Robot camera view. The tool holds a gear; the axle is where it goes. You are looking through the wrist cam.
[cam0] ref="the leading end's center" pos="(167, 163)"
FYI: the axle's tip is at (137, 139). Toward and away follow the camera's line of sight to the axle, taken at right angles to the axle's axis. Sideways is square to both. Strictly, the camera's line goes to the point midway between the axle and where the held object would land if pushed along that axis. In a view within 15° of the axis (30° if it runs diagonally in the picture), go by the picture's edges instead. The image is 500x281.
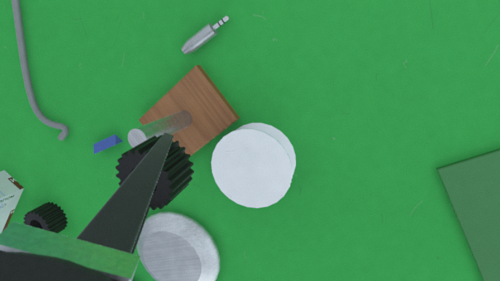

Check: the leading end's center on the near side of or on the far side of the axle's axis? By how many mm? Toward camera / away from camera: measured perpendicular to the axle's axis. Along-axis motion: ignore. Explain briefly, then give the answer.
Leading end at (167, 163), axle at (137, 139)
Gap along the axis ≈ 8.0 mm
Pushed straight on, it lands at (174, 158)
Its miss has a component of 22.9 px to the near side
Scale that way ≈ 1.35 px/mm
Offset = 22.9 / 1.35 = 17.0 mm
Final answer: Near side, 17.0 mm

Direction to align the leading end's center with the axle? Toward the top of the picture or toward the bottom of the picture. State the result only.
Up
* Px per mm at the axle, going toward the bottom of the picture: 1.7
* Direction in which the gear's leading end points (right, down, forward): [0.33, -0.36, 0.87]
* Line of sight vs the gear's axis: 43 deg
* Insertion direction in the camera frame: [0.29, -0.28, 0.91]
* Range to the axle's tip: 19.8 cm
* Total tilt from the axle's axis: 6 deg
